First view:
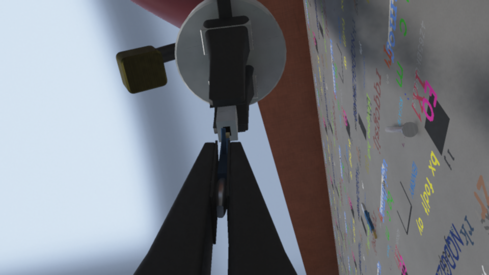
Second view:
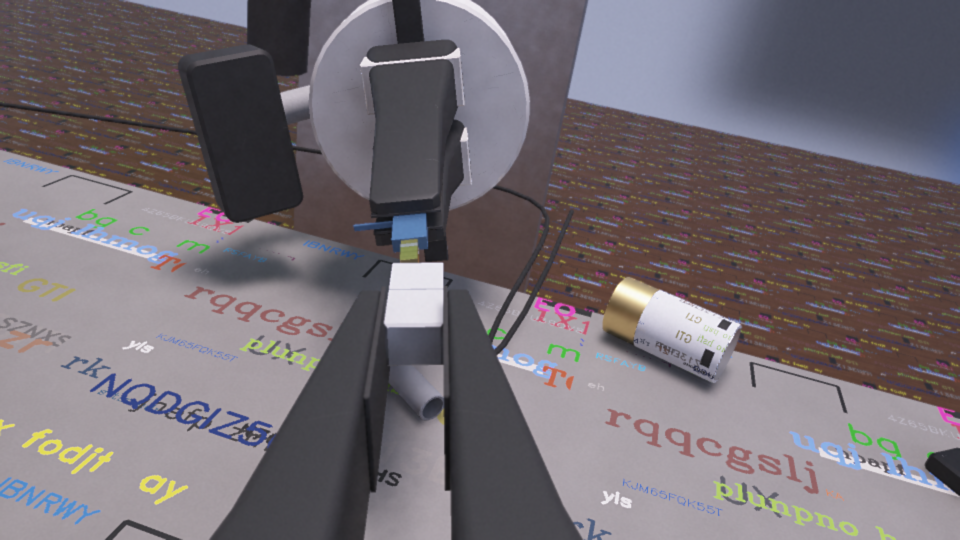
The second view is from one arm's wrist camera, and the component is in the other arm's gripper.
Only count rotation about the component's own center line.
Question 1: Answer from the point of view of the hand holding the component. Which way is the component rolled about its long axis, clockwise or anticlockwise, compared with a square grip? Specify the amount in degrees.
0 degrees
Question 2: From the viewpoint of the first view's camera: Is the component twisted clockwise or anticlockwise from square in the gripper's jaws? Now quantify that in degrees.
0 degrees
